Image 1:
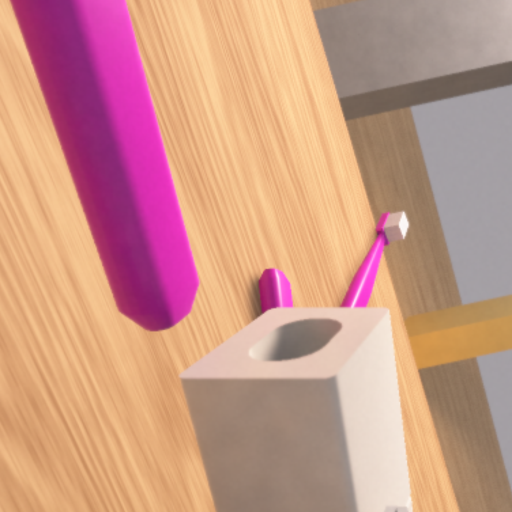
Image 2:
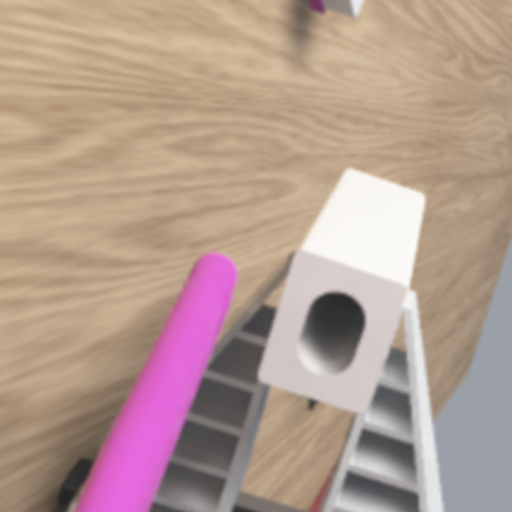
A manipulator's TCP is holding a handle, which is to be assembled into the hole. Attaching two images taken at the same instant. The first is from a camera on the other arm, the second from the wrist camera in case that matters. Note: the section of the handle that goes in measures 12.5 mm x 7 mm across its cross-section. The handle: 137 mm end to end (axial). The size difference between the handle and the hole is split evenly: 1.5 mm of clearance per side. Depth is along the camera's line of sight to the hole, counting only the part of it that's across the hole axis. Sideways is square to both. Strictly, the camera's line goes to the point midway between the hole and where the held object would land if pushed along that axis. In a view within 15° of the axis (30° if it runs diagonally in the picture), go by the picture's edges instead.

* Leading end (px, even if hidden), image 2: [216, 276]

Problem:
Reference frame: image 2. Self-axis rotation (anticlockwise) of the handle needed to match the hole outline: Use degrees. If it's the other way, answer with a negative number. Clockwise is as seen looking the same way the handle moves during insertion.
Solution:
-0.4
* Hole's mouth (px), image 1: [298, 337]
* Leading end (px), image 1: [167, 318]
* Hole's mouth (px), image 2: [331, 334]

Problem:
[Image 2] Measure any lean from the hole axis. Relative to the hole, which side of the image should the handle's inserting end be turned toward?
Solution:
Right

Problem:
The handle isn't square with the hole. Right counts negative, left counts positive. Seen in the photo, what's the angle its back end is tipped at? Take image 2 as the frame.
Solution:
-5.6°
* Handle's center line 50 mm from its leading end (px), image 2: [135, 457]
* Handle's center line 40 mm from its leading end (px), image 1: [75, 14]
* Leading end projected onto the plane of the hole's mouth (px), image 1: [170, 327]

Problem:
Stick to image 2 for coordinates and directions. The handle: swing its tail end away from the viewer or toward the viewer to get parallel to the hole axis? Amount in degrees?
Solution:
Toward, 7.0 degrees
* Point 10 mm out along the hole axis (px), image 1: [286, 270]

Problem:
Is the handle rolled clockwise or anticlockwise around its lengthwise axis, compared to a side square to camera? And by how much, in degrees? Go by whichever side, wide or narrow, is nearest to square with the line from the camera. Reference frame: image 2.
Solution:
Anticlockwise, 8.5 degrees
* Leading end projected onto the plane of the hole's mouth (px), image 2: [218, 273]
